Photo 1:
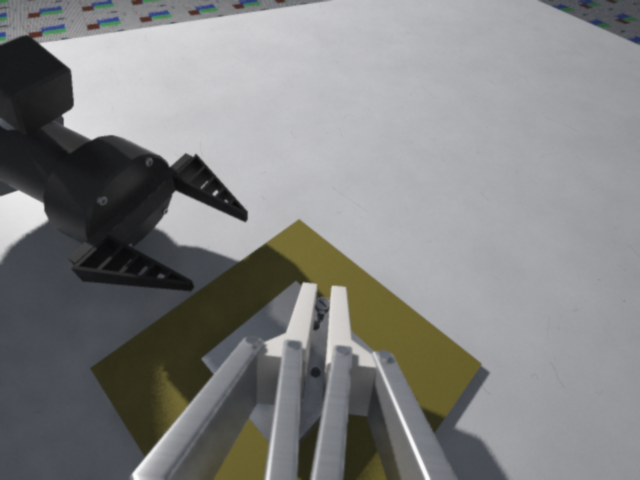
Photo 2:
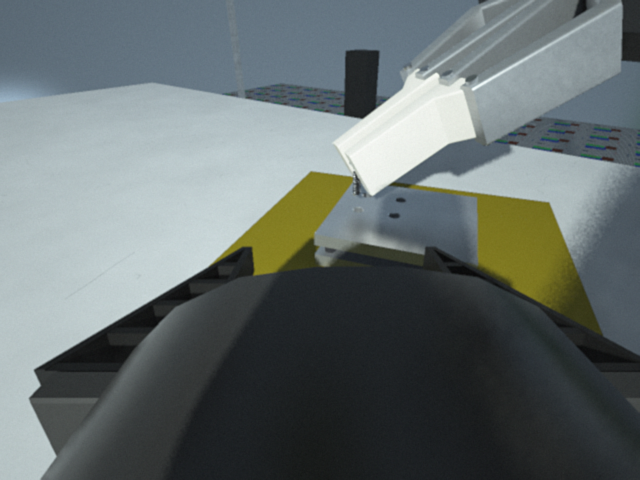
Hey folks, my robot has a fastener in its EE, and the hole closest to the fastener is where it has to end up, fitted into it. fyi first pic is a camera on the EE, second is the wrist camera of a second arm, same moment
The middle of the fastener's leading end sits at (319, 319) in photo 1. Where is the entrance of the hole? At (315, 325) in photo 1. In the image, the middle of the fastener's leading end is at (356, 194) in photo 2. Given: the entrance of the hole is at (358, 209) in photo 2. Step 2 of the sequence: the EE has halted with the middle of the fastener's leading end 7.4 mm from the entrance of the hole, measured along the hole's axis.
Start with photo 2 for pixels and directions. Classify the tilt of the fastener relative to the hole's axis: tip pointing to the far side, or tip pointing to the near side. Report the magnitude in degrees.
2° to the near side
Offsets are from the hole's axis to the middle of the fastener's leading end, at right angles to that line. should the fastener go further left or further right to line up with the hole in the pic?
further right
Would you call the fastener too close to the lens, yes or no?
No
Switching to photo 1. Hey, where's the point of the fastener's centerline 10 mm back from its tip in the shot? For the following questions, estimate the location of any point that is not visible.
(321, 311)
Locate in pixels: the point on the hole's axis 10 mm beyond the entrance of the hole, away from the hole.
(316, 317)
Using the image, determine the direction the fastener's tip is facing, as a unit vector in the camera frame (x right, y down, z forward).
[-0.08, 0.60, 0.80]
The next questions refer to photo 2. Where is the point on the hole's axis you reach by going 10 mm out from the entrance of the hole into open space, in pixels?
(359, 190)
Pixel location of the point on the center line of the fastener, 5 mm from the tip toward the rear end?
(356, 184)
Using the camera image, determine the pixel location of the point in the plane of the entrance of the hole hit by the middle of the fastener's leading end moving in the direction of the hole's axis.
(355, 207)
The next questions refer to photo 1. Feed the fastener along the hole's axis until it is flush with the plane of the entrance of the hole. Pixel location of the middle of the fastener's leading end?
(319, 325)
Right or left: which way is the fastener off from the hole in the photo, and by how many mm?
Right, 2.1 mm
